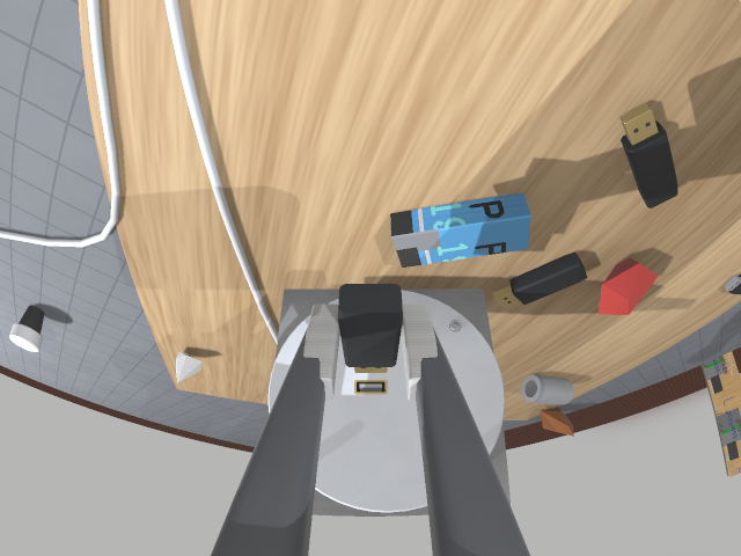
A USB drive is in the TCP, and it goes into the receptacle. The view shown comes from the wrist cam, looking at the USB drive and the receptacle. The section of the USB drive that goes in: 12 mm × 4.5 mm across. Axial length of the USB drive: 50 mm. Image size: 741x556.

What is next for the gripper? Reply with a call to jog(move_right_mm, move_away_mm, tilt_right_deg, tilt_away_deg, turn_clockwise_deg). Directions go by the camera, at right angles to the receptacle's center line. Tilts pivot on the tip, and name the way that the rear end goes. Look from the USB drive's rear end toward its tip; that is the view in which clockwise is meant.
jog(0.0, 0.0, 0, 0, 0)
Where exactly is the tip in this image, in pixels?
(370, 367)
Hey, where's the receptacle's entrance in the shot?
(370, 387)
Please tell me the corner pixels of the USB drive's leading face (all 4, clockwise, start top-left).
(354, 361), (386, 361), (387, 372), (354, 372)
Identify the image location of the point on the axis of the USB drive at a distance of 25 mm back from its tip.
(370, 339)
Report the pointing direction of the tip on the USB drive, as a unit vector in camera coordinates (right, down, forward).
[0.00, 0.56, 0.83]
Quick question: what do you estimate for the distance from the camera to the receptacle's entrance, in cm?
17.2 cm
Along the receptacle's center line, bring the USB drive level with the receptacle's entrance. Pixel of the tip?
(370, 387)
